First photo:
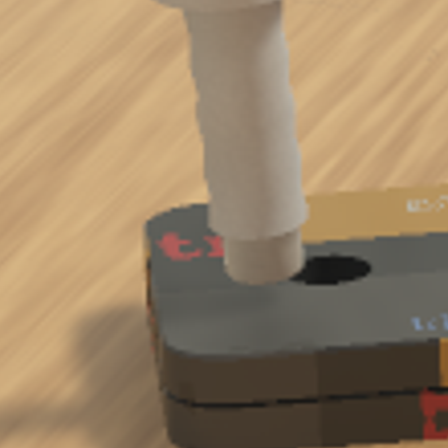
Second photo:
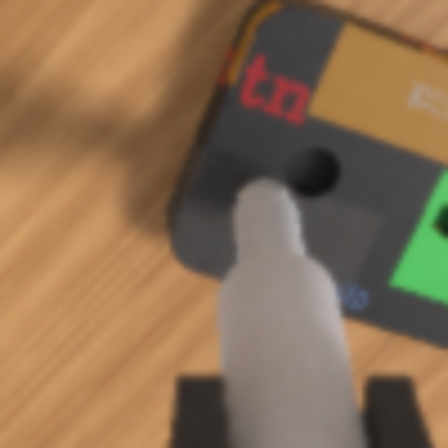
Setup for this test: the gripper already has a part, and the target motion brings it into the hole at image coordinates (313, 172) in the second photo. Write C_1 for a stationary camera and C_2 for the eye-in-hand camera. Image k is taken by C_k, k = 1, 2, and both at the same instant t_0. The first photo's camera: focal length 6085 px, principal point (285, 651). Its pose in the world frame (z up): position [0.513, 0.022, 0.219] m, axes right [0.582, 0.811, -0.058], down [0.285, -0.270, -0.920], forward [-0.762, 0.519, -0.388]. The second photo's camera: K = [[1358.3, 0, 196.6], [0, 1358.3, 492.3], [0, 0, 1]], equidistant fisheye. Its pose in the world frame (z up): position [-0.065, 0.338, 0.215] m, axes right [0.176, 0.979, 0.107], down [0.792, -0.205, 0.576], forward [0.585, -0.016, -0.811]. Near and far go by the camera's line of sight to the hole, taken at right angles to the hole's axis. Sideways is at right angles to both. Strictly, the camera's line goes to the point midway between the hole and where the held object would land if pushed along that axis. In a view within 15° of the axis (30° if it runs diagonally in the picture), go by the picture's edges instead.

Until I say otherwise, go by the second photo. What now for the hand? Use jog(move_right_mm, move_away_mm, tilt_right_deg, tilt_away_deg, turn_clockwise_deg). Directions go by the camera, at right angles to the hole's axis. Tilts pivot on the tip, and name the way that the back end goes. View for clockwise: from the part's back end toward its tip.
jog(9.3, 0.2, 6, -1, 0)
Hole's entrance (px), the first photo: (327, 270)
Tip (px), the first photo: (265, 268)
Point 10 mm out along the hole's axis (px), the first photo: (322, 178)
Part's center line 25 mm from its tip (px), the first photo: (237, 43)
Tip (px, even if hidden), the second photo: (263, 201)
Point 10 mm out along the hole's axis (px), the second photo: (325, 196)
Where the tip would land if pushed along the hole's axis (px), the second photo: (260, 194)
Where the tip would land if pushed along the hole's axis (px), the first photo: (267, 295)
